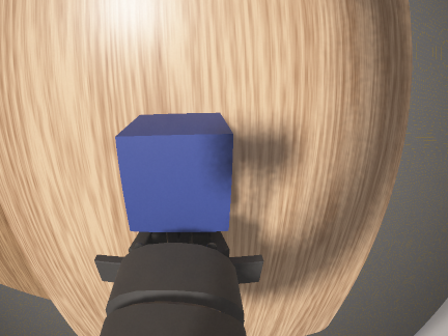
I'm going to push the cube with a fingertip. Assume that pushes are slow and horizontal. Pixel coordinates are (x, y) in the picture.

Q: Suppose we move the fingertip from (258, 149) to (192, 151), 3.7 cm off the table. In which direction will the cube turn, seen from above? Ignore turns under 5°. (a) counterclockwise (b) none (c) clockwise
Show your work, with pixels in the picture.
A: In the picture, it goes mostly left.
The center of mass is at (178, 167). Projected to the push's height, it's at (177, 175).
The push's line passes above the center of mass.
Pushing left, above the center of mass, turns it counterclockwise.
Answer: a
